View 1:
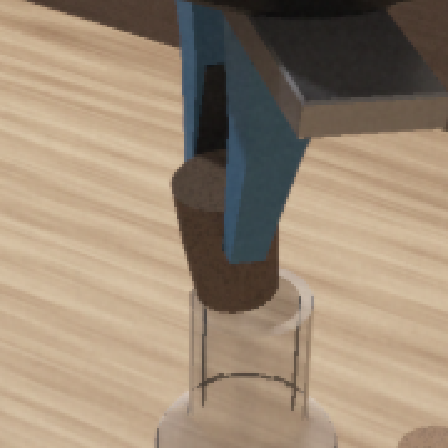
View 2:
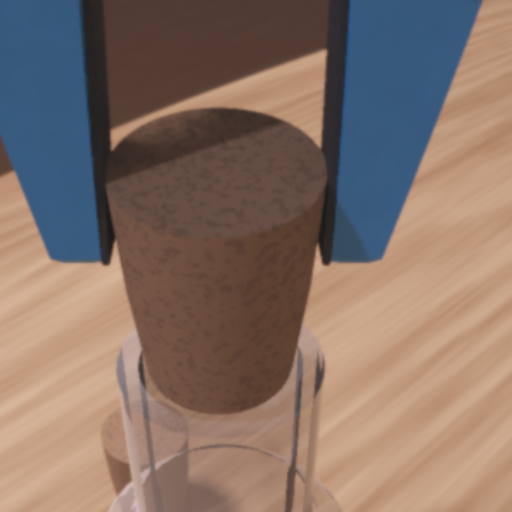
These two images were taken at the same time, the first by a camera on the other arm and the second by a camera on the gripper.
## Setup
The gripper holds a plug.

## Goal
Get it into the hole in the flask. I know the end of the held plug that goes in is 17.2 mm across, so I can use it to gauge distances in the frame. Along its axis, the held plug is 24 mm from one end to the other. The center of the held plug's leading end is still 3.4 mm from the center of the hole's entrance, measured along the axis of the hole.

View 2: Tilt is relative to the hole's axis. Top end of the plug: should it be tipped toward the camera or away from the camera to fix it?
away
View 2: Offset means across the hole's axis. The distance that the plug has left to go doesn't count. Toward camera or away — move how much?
3.0 mm away from the camera.
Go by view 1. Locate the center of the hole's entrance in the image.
(252, 298)
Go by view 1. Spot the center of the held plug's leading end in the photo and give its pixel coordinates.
(236, 286)
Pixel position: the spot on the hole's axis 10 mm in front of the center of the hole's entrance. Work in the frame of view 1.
(253, 253)
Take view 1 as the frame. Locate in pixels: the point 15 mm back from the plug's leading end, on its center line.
(228, 219)
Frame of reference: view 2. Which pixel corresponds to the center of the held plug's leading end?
(219, 355)
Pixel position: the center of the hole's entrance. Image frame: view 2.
(220, 361)
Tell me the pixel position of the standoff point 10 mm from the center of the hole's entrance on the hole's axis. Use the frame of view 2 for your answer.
(218, 286)
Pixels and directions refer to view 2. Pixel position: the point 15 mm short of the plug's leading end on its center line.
(217, 244)
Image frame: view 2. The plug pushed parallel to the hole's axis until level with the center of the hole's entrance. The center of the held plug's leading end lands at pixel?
(220, 380)
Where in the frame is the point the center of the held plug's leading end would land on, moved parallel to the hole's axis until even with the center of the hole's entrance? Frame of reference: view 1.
(236, 301)
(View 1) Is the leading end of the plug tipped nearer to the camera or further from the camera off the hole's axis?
further
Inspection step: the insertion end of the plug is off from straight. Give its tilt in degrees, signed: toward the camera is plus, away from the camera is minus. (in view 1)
-2.6°
